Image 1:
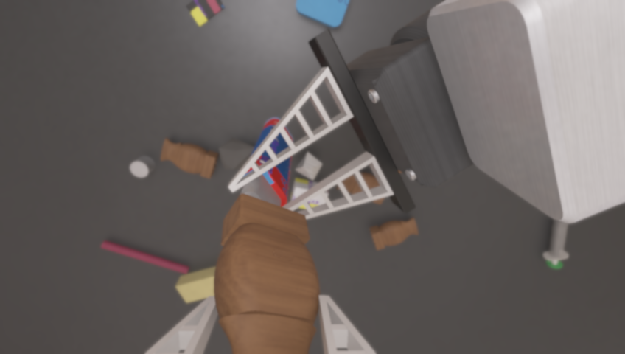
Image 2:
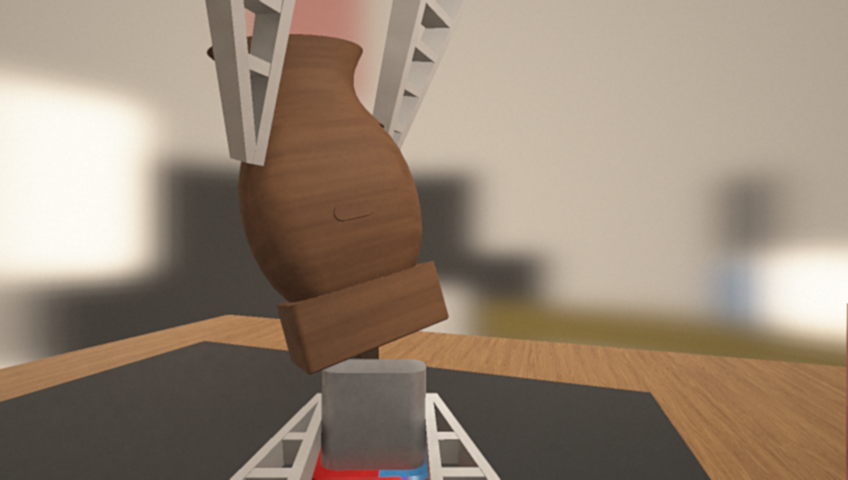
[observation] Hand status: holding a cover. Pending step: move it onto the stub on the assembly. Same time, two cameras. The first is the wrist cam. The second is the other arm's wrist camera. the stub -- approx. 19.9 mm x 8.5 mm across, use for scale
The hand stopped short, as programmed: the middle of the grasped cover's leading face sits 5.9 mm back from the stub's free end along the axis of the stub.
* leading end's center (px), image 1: (265, 217)
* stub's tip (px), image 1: (258, 212)
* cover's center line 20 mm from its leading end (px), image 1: (267, 264)
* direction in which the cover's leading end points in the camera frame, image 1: [-0.14, -0.62, 0.77]
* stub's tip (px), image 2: (374, 365)
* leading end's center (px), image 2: (370, 339)
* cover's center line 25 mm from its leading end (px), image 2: (334, 209)
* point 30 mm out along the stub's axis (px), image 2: (376, 211)
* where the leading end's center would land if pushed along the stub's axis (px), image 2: (370, 372)
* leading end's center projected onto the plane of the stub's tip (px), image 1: (267, 209)

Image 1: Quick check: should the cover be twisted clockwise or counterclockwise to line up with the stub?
clockwise

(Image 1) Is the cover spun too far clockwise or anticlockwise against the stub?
anticlockwise

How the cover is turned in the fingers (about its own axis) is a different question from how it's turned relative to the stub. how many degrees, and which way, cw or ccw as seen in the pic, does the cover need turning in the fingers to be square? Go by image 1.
31° ccw

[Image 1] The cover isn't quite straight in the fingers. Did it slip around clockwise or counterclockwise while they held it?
It slipped around clockwise, 31 degrees.

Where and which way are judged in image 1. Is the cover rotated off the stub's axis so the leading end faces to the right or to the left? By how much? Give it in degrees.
11° left

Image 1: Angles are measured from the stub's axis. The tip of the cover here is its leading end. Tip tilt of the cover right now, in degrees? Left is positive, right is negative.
+11°

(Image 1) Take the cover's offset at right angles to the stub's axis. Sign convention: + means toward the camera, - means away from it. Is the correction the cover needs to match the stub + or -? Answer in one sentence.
The correction is -.

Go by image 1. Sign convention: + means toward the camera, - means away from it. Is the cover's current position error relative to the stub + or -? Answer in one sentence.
The error is +.

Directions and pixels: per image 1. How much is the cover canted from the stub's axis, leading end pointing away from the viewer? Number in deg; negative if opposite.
-11

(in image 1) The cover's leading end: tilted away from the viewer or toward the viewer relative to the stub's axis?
toward

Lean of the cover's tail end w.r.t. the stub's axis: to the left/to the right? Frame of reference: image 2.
left

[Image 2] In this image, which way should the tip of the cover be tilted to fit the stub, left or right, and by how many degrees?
Left, 16 degrees
